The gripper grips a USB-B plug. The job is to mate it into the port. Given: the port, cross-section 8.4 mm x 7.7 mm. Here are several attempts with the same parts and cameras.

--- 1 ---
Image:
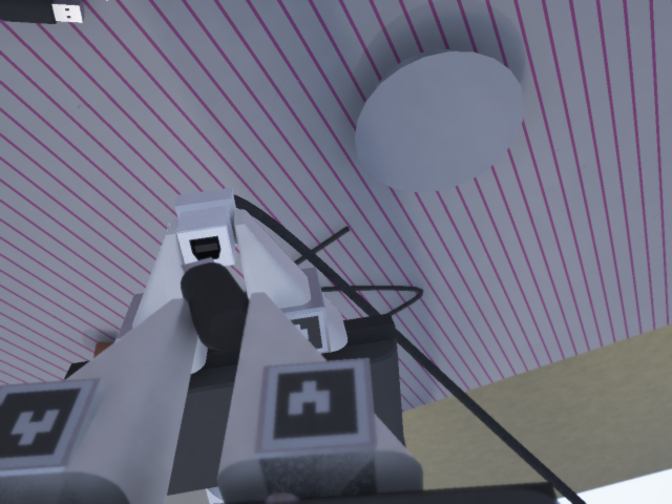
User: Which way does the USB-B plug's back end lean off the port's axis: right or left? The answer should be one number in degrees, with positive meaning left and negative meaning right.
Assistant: -11
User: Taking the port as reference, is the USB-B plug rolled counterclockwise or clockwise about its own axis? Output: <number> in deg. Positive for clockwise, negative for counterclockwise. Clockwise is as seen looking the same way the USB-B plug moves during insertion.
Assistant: 0
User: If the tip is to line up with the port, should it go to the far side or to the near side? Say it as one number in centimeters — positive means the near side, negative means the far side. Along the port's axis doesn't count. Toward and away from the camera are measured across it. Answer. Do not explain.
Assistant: -0.25
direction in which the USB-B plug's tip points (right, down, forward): [-0.37, -0.25, 0.89]
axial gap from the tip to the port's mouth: 1.74 cm

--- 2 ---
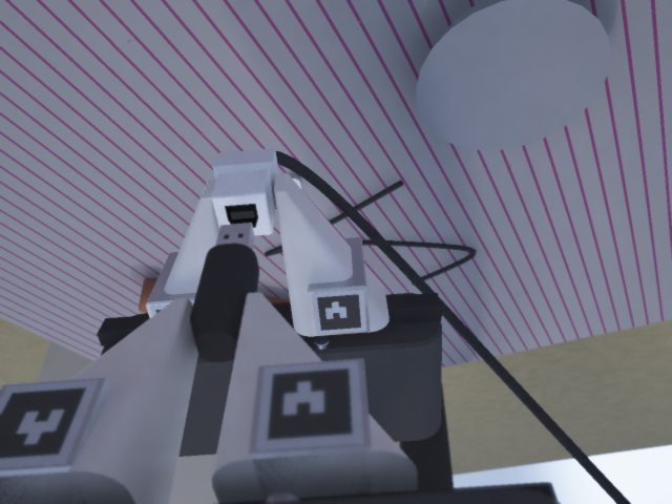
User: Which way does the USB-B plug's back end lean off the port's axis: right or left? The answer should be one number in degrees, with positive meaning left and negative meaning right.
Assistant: 0
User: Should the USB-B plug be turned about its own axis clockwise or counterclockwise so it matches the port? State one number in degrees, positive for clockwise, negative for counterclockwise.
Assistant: 0
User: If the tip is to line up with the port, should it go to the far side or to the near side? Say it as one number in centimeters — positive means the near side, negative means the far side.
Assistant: 0.00
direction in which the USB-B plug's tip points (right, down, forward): [-0.02, -0.60, 0.80]
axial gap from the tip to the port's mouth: 0.86 cm

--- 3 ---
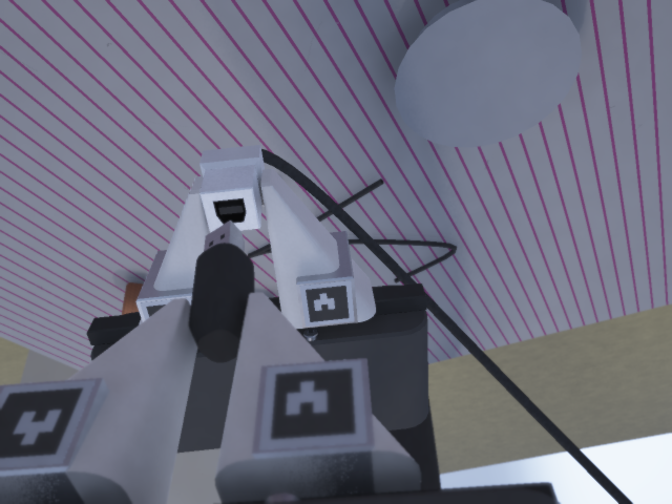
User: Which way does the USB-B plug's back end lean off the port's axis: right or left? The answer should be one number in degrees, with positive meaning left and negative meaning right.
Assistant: -3
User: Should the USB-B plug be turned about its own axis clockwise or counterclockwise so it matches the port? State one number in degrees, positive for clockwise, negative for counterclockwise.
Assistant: 27
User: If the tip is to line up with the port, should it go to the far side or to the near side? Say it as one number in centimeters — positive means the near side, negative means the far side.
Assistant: 0.00
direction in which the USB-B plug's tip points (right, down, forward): [-0.12, -0.58, 0.80]
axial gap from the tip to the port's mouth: 1.22 cm

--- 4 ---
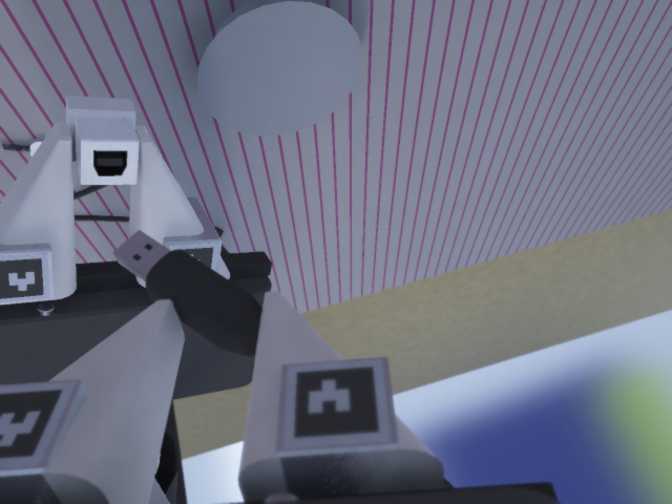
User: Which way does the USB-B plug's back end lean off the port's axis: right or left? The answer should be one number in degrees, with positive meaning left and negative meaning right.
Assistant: -30
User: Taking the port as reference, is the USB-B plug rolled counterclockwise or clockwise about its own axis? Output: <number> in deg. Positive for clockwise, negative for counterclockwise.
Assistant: -24
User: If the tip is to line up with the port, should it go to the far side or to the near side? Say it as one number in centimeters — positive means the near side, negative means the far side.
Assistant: 0.55
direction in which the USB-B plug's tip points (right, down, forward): [-0.81, -0.47, 0.34]
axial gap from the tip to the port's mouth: 3.01 cm

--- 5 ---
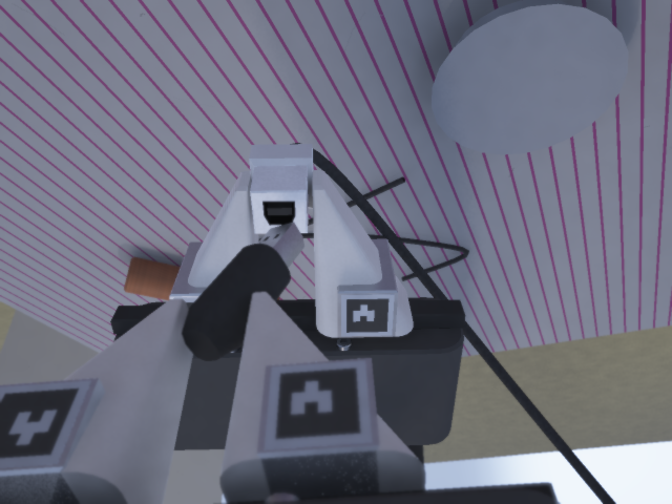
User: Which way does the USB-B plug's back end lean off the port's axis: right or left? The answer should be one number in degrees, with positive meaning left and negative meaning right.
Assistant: 25
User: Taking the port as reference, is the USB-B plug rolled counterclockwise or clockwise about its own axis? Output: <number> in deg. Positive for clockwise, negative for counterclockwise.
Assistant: -30
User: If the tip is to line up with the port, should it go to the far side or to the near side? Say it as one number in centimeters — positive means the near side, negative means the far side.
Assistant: 0.12
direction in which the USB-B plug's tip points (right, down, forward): [0.41, -0.58, 0.70]
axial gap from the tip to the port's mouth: 0.81 cm

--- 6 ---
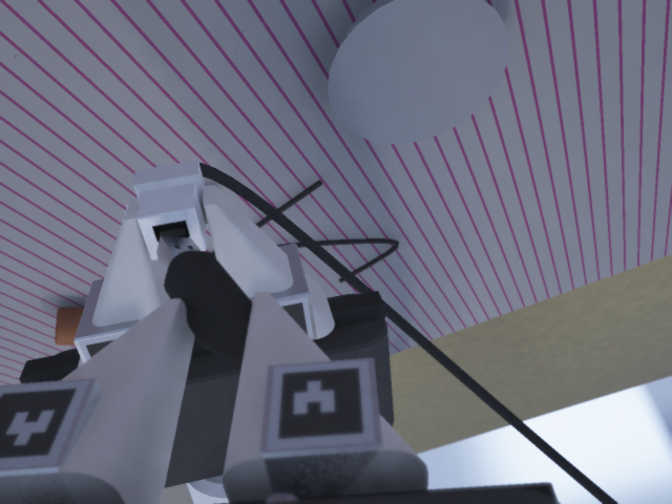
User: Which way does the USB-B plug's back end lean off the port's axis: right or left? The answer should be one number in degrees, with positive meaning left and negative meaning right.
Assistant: -21
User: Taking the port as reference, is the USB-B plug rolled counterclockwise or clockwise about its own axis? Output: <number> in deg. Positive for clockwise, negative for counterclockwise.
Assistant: 29
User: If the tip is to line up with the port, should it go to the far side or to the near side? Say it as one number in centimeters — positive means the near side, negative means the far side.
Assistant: 0.22
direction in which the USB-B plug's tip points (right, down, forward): [-0.55, -0.48, 0.69]
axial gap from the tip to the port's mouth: 0.29 cm

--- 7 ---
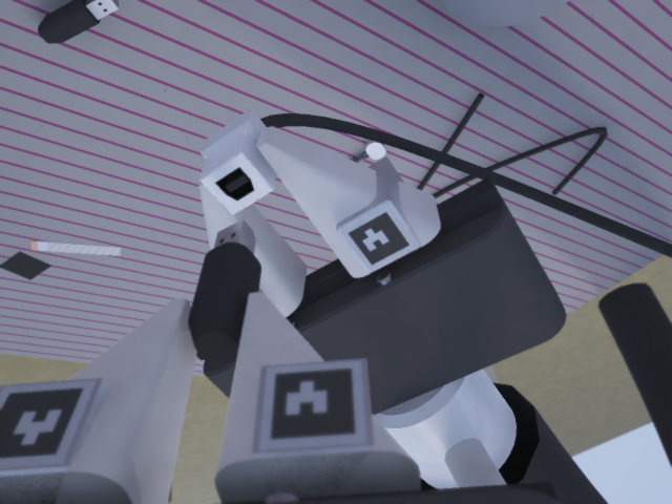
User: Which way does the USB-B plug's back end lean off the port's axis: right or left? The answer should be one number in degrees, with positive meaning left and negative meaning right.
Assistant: 0
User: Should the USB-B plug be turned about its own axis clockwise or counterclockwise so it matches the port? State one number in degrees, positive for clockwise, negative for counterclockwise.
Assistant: -4
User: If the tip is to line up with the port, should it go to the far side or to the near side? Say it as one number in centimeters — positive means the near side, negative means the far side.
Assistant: 0.85
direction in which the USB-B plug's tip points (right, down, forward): [-0.02, -0.60, 0.80]
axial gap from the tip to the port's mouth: 0.96 cm
